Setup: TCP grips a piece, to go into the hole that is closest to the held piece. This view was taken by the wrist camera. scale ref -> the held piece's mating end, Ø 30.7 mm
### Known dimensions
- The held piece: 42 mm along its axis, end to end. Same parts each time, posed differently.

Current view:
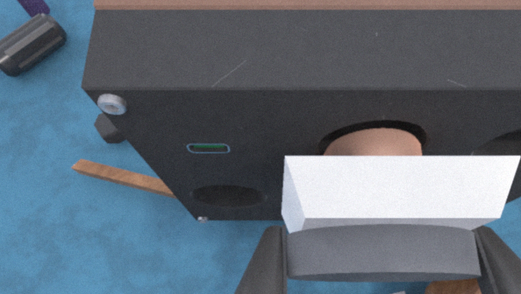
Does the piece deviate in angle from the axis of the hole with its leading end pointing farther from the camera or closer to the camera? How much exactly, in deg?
0°
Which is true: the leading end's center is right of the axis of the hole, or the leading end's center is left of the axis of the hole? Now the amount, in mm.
0 mm
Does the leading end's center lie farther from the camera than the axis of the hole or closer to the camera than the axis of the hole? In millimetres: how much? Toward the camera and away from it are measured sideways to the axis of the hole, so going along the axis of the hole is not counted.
0 mm
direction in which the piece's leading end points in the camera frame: [0.00, -0.96, 0.30]

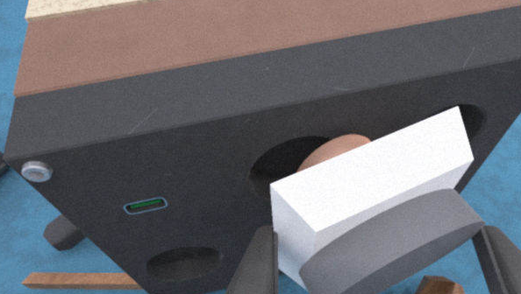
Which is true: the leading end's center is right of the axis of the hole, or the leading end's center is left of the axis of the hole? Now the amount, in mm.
right, 12 mm
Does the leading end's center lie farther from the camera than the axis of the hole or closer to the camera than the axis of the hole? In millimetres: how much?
0 mm
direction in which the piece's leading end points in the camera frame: [-0.44, -0.75, 0.49]
